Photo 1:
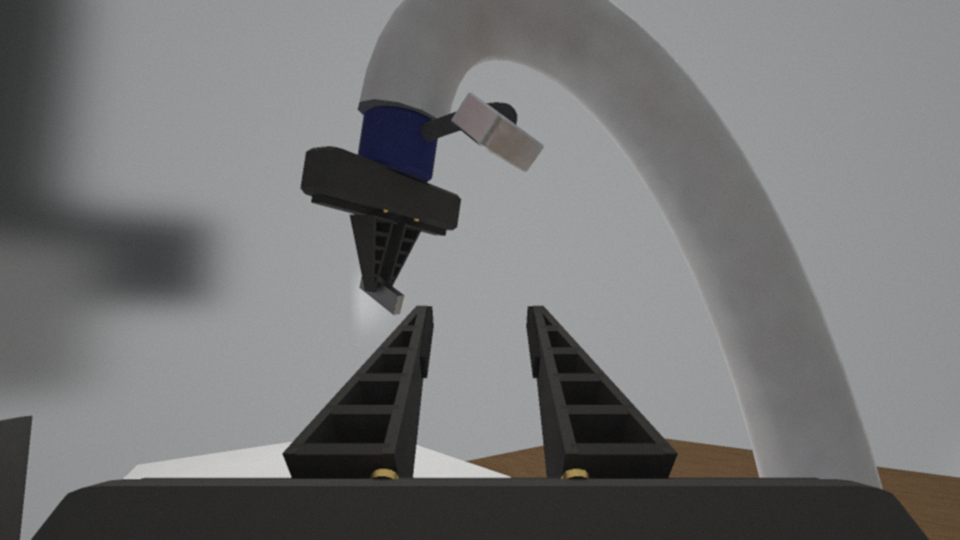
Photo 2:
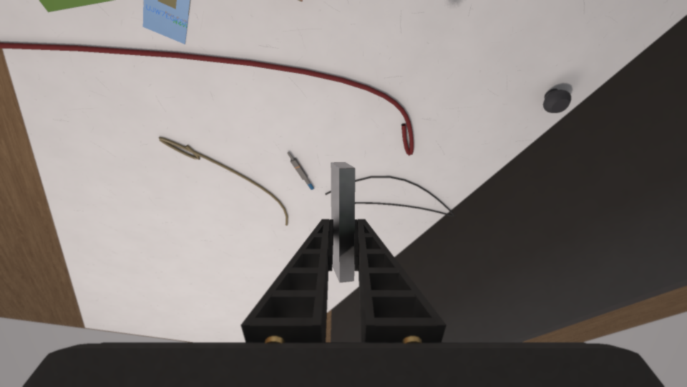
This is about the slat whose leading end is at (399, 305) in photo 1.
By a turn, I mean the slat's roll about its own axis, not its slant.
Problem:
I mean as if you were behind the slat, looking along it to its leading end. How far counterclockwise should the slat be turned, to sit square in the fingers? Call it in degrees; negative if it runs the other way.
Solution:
+13
